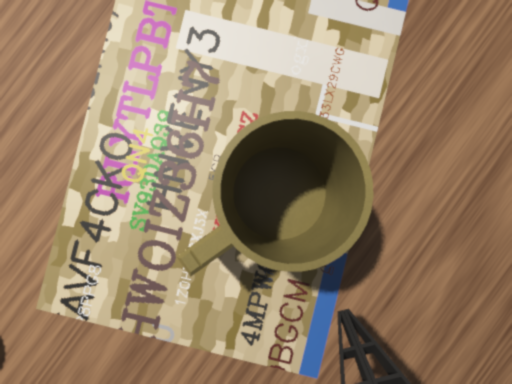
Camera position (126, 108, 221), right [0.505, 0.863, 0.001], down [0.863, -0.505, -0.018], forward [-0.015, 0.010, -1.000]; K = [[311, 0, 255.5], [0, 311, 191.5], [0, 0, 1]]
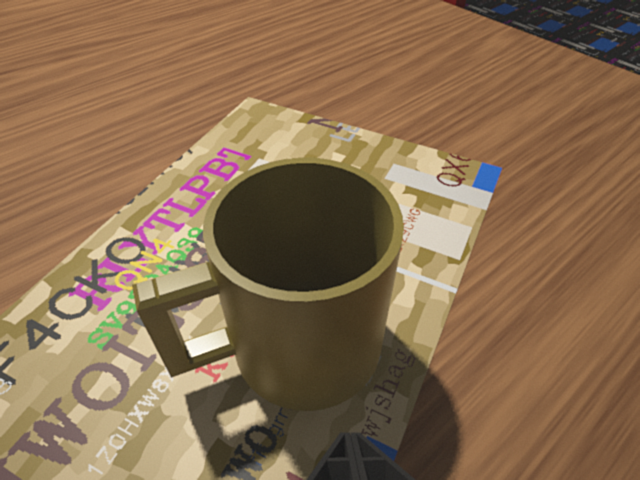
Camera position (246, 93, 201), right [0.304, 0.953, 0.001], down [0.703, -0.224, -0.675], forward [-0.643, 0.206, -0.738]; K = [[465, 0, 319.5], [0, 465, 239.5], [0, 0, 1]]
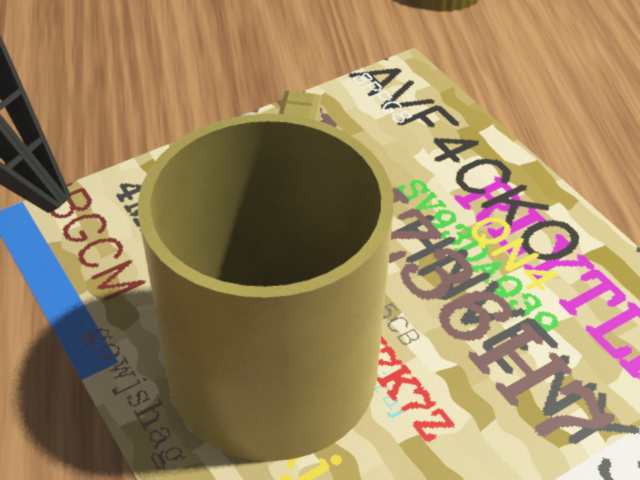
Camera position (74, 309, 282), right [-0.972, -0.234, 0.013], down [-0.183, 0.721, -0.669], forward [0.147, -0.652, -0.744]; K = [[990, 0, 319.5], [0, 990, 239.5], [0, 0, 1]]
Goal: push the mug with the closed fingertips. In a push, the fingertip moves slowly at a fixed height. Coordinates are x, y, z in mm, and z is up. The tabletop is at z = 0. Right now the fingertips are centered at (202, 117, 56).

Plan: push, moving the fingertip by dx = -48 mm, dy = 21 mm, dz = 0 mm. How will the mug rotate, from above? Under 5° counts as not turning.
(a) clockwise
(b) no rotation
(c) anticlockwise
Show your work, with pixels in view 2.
The push goes from (350, 445) to (359, 303).
In view 2, it goes mostly up.
The center of mass is at (292, 301). Projected to the push's height, it's at (290, 272).
The push's line passes right of the center of mass.
Pushing up, right of the center of mass, turns it counterclockwise.
Answer: c

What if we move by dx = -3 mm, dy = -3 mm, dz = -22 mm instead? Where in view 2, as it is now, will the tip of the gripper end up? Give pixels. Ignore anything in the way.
(335, 463)

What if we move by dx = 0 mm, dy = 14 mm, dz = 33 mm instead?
(406, 383)

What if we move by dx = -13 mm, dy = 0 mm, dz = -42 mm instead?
(333, 449)

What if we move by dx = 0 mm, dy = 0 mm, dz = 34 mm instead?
(356, 397)

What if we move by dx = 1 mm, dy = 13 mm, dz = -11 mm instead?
(385, 447)

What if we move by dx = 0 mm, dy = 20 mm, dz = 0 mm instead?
(410, 424)
